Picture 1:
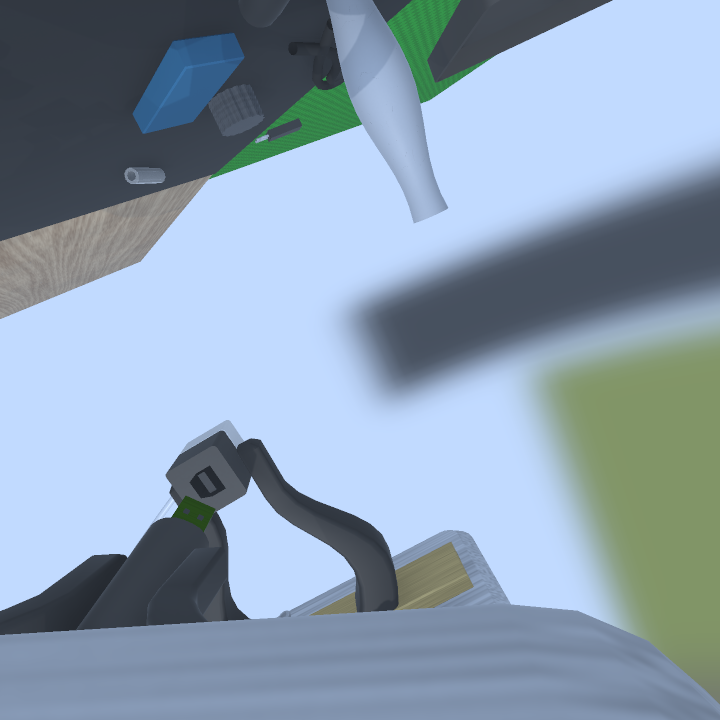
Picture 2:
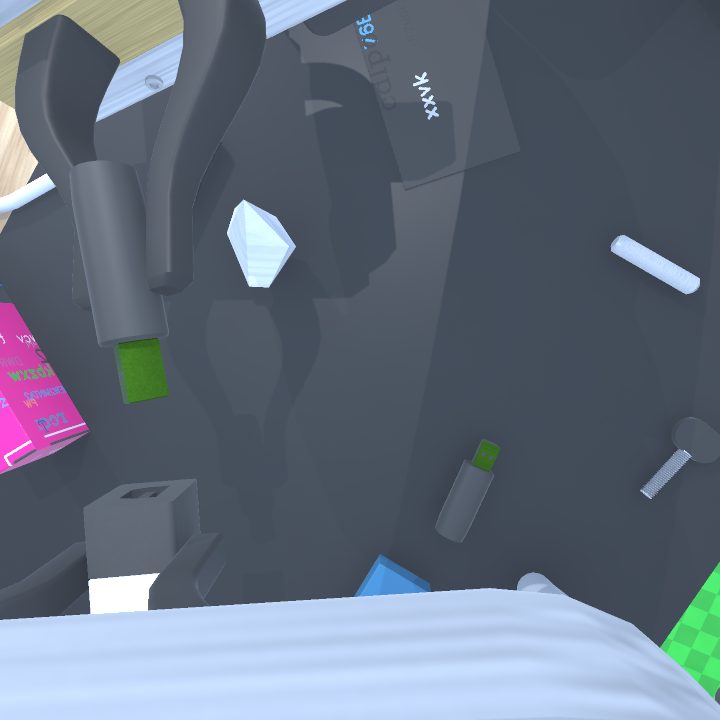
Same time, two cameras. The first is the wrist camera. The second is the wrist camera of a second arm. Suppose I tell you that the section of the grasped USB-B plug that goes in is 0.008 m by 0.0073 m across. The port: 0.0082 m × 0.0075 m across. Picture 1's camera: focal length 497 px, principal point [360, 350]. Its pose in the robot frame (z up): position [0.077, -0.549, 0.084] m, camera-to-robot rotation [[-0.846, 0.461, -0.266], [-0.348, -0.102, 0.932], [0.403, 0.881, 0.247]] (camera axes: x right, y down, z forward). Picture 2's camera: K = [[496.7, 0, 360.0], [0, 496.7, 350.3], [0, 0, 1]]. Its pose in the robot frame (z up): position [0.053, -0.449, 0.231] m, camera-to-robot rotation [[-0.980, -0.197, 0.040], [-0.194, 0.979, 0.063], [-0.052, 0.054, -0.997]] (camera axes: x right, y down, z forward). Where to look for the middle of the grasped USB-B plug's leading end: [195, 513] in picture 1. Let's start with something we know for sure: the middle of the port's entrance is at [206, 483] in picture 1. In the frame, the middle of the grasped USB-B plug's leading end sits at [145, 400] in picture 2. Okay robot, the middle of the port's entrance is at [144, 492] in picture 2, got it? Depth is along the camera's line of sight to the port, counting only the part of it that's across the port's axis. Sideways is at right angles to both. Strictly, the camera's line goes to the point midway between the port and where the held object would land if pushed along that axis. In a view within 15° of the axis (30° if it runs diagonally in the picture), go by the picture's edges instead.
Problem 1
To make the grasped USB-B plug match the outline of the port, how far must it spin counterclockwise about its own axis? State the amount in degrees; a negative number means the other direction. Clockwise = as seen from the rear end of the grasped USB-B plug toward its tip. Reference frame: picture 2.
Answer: -33
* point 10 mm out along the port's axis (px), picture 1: [198, 500]
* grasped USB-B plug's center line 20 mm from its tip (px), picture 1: [164, 566]
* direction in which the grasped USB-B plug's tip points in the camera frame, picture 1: [0.00, -0.23, 0.97]
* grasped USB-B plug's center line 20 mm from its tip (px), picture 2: [127, 303]
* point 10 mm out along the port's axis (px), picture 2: [141, 443]
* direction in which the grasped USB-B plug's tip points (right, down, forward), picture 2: [0.18, 0.98, 0.01]
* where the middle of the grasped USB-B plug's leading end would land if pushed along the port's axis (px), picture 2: [152, 491]
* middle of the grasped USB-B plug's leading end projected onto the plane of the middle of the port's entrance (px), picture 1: [210, 480]
